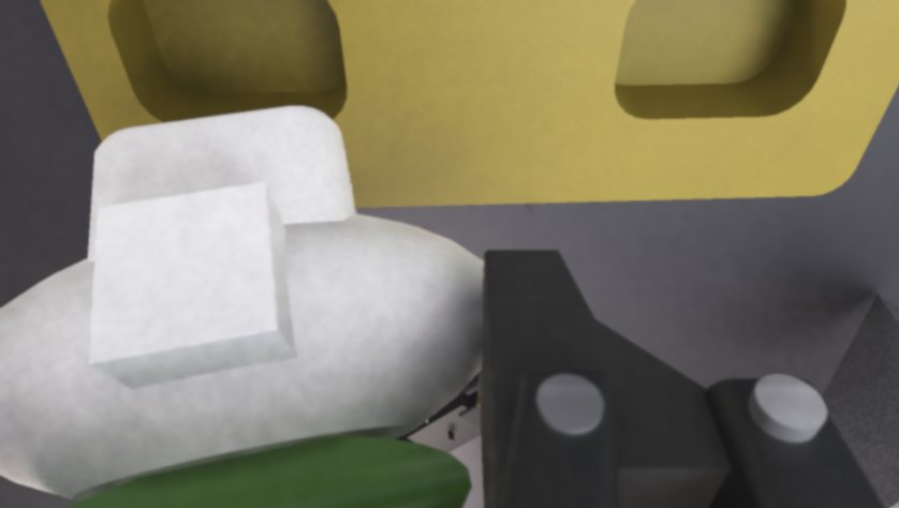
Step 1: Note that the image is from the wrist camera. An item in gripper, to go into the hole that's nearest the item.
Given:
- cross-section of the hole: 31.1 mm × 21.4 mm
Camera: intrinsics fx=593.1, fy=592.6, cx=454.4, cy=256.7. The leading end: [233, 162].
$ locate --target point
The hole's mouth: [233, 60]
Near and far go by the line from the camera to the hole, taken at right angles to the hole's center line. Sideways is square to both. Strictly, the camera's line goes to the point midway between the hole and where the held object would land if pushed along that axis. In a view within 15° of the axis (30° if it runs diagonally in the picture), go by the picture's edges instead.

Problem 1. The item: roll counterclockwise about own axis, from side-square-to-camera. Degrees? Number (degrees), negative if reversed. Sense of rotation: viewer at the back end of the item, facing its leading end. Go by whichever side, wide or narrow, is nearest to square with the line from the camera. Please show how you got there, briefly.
Across its leading end, its midline runs from [122, 178] to [338, 146]
Square to the camera, that would run from [113, 162] to [339, 162]
So it's rolled about 14° counterclockwise
Final answer: 14
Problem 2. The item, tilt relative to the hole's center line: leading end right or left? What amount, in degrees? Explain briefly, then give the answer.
Leading end at [233, 162]
30 mm back along its center line: [247, 396]
If it were straight, that would be at [149, 344]
The difference has a component of 120.4 px right
At about 10.95 px/mm, that's 120.4 / 10.95 = 11.0 mm
Its back end leans asin(11.0 / 30) = 22° that way, so its leading end points left
Final answer: 22° left
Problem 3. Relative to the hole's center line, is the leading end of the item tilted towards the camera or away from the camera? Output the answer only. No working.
Towards
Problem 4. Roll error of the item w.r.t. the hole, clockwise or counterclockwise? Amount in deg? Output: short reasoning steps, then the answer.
Across its leading end, its midline runs from [122, 178] to [338, 146]
Matched to the hole, that would run from [121, 177] to [338, 147]
So it's rolled about 0°
Final answer: 0°
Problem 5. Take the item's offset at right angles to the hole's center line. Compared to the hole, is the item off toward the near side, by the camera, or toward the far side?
Toward the far side, 2.9 mm.
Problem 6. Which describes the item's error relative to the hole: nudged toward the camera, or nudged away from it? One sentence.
It's nudged away from the camera.
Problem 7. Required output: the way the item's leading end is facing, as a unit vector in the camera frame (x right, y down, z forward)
[-0.21, -0.88, 0.44]
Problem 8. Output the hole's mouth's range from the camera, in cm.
9.4 cm
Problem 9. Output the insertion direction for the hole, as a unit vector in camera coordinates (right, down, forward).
[-0.04, -0.65, 0.76]
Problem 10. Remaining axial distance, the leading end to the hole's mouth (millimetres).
18.2 mm
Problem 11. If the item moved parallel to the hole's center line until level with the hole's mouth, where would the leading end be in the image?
[262, 97]
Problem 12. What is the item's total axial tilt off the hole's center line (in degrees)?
25
